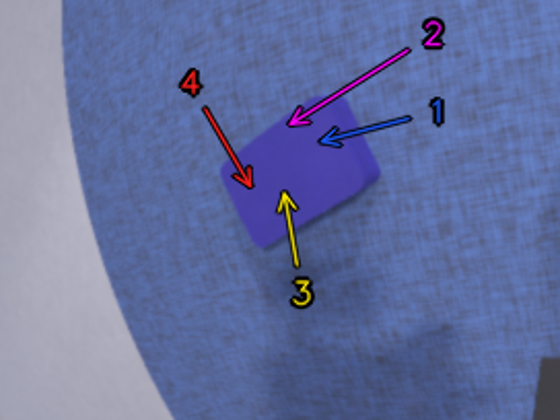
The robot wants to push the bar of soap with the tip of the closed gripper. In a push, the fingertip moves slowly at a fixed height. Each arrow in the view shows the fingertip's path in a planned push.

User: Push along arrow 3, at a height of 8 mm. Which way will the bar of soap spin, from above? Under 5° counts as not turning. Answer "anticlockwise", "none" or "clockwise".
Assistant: clockwise
